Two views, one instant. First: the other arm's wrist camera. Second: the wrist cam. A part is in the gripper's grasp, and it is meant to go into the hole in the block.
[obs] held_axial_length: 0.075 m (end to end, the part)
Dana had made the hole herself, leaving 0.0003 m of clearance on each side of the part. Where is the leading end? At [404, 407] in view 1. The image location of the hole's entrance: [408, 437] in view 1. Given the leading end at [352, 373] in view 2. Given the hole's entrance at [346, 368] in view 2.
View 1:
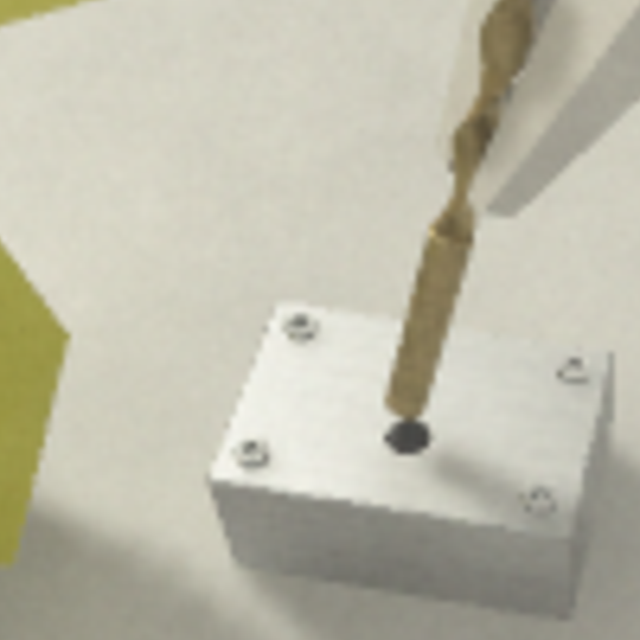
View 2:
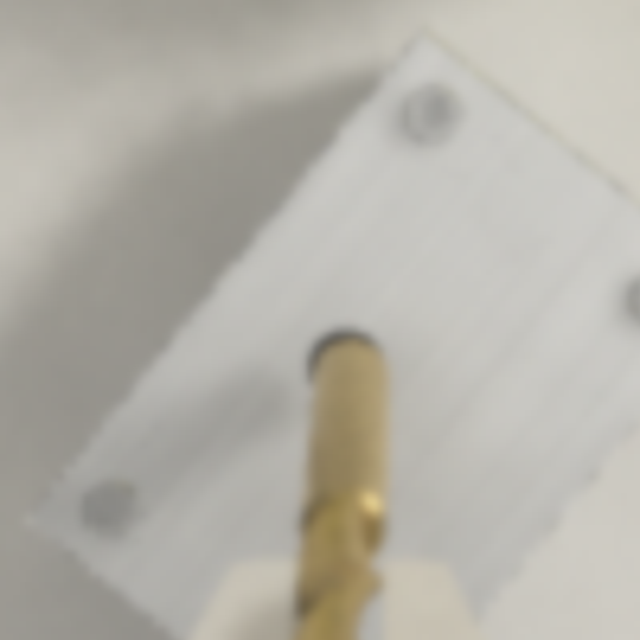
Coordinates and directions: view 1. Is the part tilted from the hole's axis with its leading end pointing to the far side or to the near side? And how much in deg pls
near side, 5°

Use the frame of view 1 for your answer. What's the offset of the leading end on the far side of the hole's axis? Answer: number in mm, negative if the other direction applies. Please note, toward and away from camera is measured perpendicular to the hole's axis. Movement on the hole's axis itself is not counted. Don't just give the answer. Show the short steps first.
Leading end at [404, 407], hole at [408, 437]
Gap along the axis ≈ 6.4 mm
Pushed straight in, it lands at [408, 433]
Its miss has a component of 3.5 px to the far side
Scale that way ≈ 5.24 px/mm
Offset = 3.5 / 5.24 = 0.7 mm
=> 0.7
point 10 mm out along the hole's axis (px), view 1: [402, 395]
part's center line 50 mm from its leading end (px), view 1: [480, 129]
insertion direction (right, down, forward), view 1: [-0.03, 0.54, 0.84]
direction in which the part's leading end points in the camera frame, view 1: [-0.30, 0.62, 0.72]
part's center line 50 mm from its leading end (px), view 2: [337, 629]
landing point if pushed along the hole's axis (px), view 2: [353, 371]
